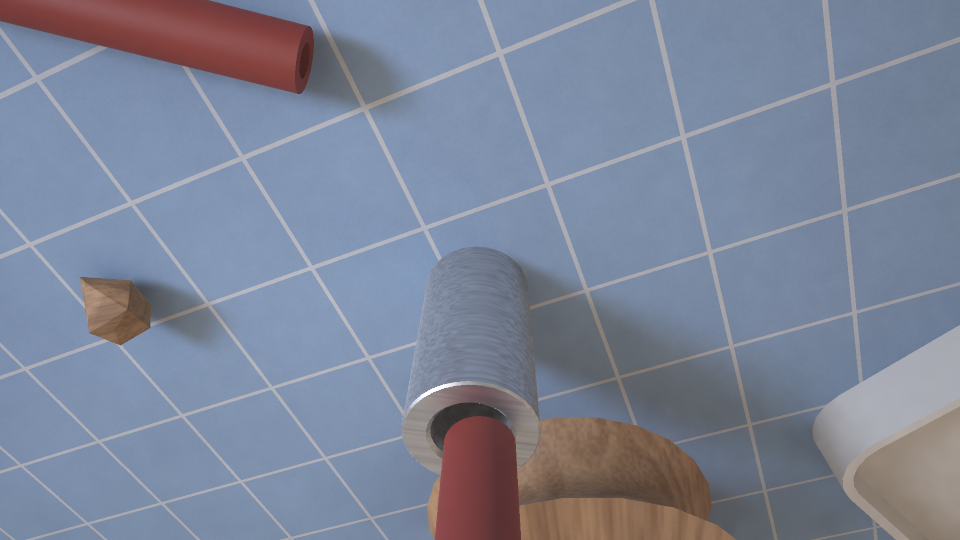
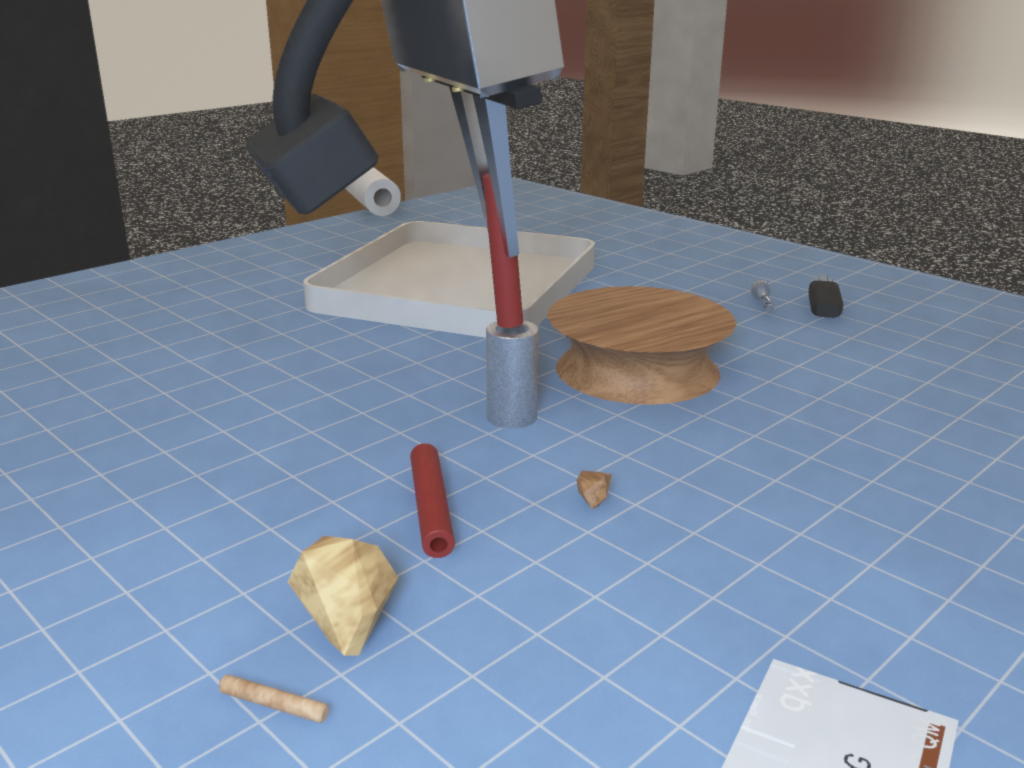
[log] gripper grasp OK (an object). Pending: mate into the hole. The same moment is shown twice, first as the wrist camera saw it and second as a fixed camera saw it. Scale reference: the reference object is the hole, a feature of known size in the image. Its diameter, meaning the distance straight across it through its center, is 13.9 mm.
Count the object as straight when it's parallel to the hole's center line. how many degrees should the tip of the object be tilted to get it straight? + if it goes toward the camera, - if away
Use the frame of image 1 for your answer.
+5°

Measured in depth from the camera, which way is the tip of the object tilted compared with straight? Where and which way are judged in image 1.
Away from the camera

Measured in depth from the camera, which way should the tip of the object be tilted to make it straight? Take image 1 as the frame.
Toward the camera

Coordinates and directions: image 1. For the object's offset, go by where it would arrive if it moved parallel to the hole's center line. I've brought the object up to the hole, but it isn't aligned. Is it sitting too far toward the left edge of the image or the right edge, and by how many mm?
The right edge, 2 mm
